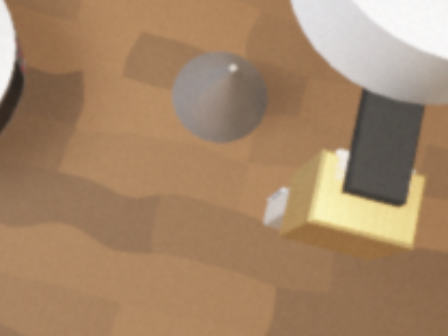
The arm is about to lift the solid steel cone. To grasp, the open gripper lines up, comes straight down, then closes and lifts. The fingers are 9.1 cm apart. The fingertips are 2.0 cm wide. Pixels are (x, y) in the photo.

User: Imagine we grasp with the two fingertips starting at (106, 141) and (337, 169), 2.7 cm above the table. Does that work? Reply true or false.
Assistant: false
